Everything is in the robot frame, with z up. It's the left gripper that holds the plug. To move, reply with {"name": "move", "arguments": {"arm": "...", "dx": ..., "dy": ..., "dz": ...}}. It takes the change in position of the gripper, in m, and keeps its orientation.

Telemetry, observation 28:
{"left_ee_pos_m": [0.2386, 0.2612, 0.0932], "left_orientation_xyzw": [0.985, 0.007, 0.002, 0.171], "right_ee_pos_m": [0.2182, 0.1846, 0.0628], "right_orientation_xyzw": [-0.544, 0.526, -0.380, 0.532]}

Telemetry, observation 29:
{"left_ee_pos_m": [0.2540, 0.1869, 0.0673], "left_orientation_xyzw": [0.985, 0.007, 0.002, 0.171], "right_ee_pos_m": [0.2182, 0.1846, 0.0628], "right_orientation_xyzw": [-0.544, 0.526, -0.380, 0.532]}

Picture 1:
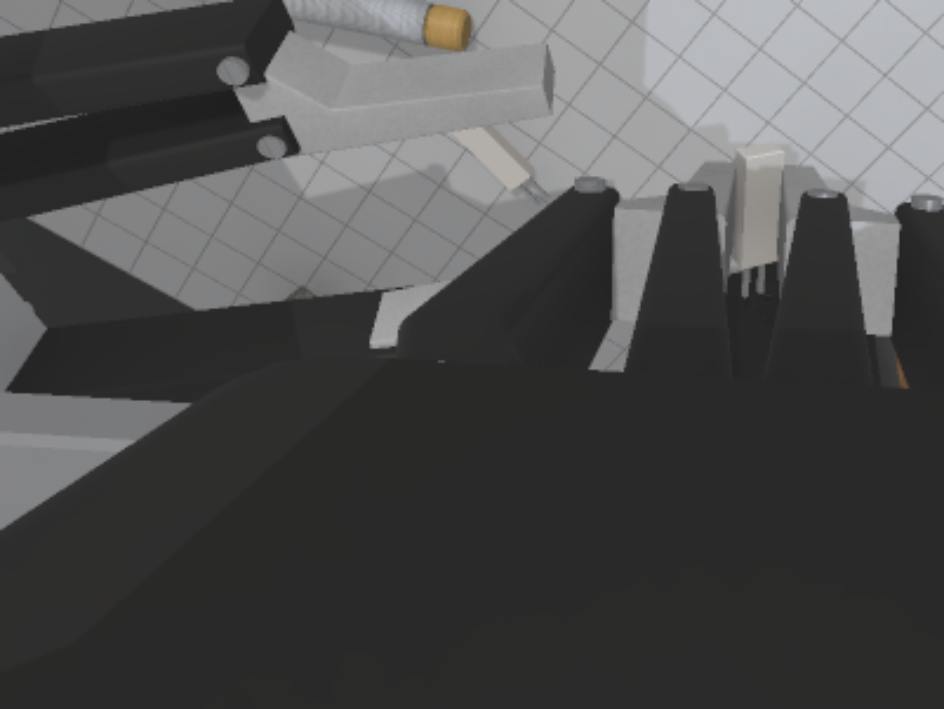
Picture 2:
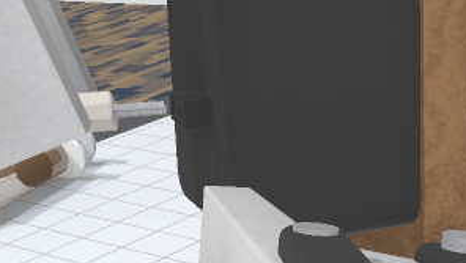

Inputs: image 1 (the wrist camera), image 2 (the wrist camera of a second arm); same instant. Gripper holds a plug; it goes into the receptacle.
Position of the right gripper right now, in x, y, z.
[0.2182, 0.1846, 0.0628]

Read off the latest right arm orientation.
[-0.544, 0.526, -0.380, 0.532]

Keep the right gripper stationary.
{"name": "move", "arguments": {"arm": "right", "dx": 0.0000, "dy": 0.0000, "dz": 0.0000}}
